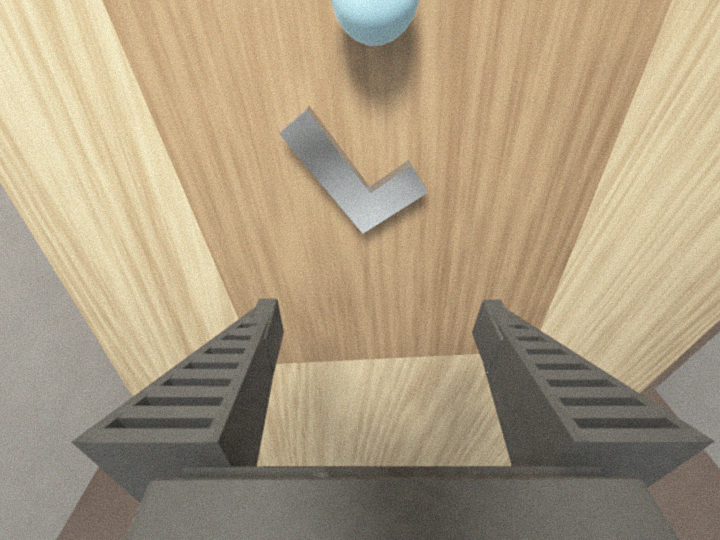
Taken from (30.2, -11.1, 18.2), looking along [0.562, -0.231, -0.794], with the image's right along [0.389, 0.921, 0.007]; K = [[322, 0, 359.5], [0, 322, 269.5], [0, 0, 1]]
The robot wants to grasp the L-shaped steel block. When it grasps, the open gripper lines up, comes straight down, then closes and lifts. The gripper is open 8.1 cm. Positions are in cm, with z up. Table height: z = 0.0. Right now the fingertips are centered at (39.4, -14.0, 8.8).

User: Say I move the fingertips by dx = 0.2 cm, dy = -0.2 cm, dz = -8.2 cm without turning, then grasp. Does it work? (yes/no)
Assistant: no

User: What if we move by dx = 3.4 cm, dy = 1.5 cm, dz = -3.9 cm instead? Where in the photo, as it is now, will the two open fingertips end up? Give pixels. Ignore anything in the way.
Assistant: (349, 297) and (493, 298)

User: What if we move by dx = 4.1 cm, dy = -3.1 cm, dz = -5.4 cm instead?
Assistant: (289, 310) and (416, 311)

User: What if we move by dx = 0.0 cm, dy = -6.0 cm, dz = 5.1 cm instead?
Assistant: (96, 477) and (341, 476)

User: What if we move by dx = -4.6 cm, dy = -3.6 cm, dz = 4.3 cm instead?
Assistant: (33, 360) and (352, 361)
